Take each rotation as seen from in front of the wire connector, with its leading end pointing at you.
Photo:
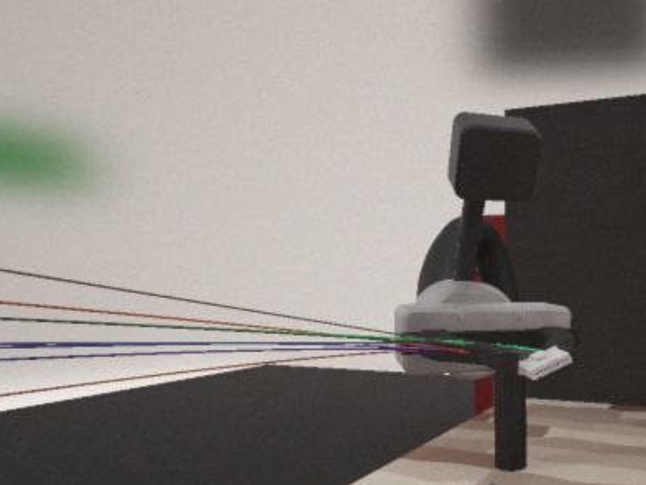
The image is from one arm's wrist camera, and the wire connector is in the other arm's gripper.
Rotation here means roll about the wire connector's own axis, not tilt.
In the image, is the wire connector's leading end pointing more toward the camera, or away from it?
Toward

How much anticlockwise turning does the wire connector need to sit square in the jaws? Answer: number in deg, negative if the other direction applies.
-22

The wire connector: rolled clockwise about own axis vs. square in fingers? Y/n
No
